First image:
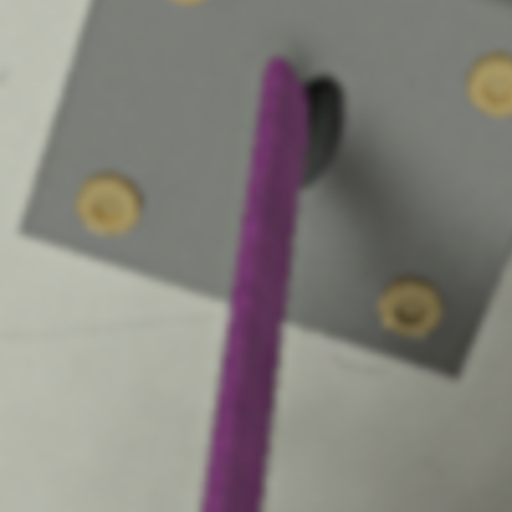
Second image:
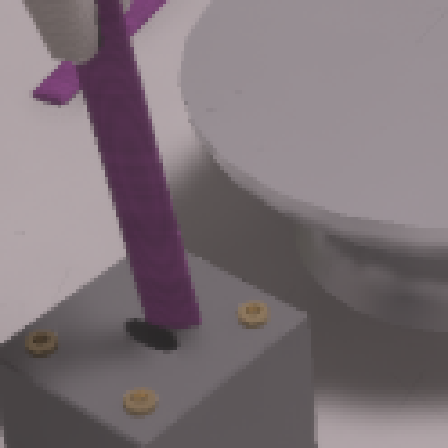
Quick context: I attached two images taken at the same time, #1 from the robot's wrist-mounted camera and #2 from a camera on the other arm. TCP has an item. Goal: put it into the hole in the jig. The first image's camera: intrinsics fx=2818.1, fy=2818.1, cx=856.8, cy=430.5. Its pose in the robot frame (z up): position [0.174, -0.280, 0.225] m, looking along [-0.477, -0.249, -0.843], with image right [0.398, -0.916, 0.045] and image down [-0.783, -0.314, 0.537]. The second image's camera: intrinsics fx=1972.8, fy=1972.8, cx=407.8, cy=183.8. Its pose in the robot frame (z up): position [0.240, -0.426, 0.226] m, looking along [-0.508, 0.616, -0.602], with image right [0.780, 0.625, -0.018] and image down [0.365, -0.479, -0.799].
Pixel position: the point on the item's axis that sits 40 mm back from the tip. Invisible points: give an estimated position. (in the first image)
(238, 462)
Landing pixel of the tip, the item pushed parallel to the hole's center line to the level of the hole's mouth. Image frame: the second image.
(175, 333)
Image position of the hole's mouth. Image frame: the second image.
(151, 335)
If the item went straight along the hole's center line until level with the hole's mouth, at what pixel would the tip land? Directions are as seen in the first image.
(288, 93)
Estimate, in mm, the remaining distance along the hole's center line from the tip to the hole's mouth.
2 mm
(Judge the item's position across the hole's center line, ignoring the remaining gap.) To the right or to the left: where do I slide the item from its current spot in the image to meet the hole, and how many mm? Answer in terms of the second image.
To the left, 3 mm
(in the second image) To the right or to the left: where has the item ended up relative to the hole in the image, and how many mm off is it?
To the right, 3 mm
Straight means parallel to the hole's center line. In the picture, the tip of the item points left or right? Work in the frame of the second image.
right
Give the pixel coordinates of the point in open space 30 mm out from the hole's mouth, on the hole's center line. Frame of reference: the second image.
(129, 162)
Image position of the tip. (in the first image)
(284, 105)
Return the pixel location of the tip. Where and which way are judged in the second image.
(174, 322)
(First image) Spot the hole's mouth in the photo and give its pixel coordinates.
(309, 133)
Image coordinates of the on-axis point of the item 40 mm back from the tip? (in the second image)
(112, 90)
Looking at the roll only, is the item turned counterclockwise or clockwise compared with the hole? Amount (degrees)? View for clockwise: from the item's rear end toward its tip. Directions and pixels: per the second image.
counterclockwise, 23 degrees
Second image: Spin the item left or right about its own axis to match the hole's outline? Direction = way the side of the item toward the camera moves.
left
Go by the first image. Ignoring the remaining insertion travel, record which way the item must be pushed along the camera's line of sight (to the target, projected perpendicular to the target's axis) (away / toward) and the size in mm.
Away, 3 mm
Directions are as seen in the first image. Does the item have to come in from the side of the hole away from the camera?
No
